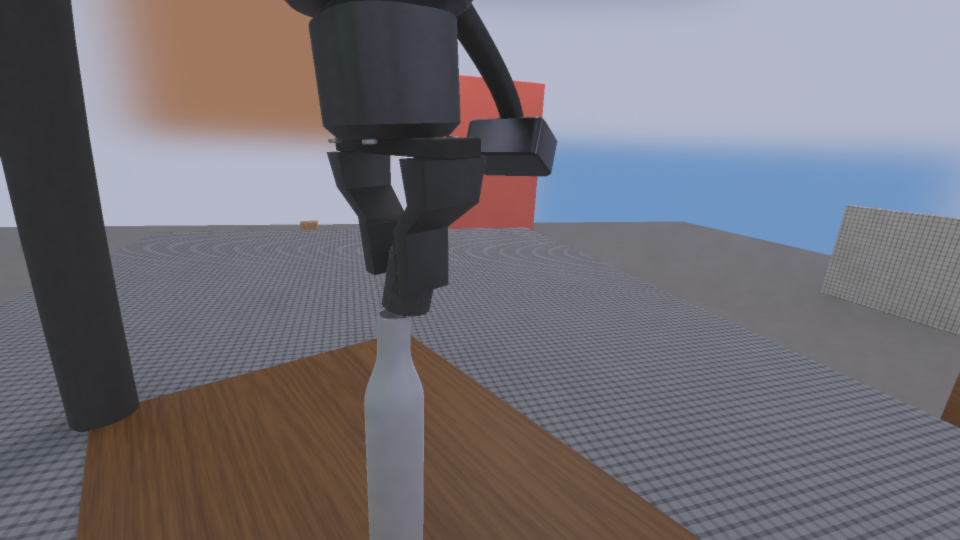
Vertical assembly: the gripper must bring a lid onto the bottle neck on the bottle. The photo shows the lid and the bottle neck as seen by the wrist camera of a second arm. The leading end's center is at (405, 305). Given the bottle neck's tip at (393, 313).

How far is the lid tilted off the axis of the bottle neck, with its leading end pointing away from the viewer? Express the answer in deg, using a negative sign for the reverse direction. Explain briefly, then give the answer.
If it were straight, the lid would be seen about 69° from end-on
It's seen about 65° from end-on
Its rear end leans 69 - 65 = 4° toward the viewer, so its leading end points away from the viewer
=> 4

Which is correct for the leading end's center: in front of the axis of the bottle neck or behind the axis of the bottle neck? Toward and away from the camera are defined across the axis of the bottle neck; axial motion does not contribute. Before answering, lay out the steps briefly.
Leading end at (405, 305), bottle neck at (393, 313)
Gap along the axis ≈ 2.5 mm
Pushed straight on, it lands at (405, 310)
Its miss has a component of 2.1 px away from the viewer
Scale that way ≈ 0.85 px/mm
Offset = 2.1 / 0.85 = 2.5 mm
=> Behind

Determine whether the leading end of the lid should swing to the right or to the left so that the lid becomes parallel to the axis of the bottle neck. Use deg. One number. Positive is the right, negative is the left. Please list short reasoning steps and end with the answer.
Leading end at (405, 305)
10 mm back along its center line: (409, 285)
If it were straight, that would be at (405, 284)
The difference has a component of 3.6 px to the right
At about 2.3 px/mm, that's 3.6 / 2.3 = 1.6 mm
Its rear end leans asin(1.6 / 10) = 9° that way, so its leading end points to the left
=> 9

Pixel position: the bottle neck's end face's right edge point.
(410, 312)

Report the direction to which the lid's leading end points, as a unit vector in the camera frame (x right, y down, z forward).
[-0.21, 0.93, 0.31]

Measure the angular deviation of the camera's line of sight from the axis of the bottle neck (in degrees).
68

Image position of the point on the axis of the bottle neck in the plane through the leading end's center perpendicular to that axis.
(393, 307)
